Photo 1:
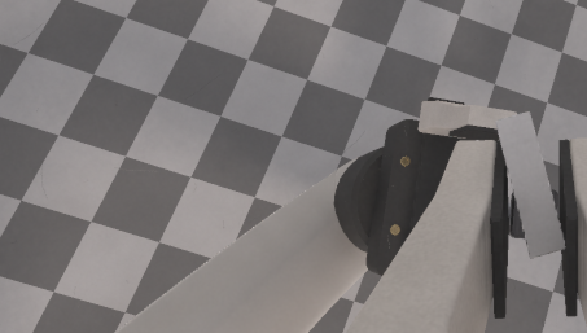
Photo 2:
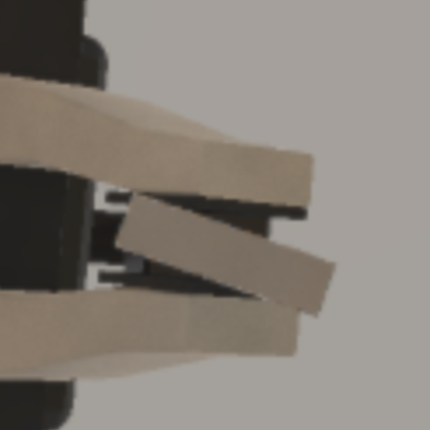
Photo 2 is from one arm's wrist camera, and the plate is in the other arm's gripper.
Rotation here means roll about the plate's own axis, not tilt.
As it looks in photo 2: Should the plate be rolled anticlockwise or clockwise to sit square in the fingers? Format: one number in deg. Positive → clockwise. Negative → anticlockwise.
-14
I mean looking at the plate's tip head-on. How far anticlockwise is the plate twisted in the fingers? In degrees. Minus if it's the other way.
-14
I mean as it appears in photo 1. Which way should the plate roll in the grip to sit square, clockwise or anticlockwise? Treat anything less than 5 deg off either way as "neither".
clockwise
